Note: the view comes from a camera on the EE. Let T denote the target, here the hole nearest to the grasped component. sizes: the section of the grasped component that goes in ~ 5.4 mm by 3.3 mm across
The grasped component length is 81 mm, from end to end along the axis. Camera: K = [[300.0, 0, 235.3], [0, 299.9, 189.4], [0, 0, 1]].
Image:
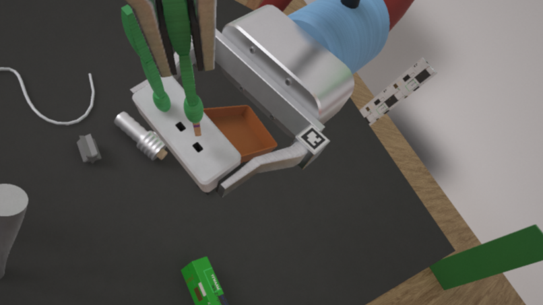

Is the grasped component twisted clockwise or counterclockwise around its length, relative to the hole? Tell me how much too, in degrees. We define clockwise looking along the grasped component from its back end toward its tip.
Unclear from this view: probably between 37 deg clockwise and 9 deg clockwise. A closer look or another angle would help.
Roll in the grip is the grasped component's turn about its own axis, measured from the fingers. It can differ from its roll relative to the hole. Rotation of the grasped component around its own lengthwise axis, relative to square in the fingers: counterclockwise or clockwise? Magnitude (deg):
Hard to tell from this view: somewhere between 28 deg clockwise and 0 deg. I'd look again from closer, or from another side.
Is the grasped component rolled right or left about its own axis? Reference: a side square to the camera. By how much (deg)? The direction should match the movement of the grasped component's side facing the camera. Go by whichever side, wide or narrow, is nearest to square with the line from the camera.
Unclear from this view: probably between 13 deg left and 15 deg right. A closer look or another angle would help.
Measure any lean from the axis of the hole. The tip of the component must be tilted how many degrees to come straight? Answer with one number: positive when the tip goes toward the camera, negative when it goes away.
-4°
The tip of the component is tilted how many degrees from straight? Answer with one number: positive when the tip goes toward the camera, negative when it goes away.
+4°
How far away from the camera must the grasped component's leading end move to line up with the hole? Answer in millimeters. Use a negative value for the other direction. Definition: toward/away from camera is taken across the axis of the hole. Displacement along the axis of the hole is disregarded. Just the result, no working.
-1.6
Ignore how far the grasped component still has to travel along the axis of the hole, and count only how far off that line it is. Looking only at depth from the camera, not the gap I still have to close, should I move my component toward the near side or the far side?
Toward the near side.
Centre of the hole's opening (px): (197, 147)
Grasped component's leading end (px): (198, 132)
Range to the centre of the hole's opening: 17.6 cm
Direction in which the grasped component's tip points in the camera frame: [-0.02, 0.37, 0.93]
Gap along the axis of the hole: 14.0 mm
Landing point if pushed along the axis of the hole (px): (200, 144)
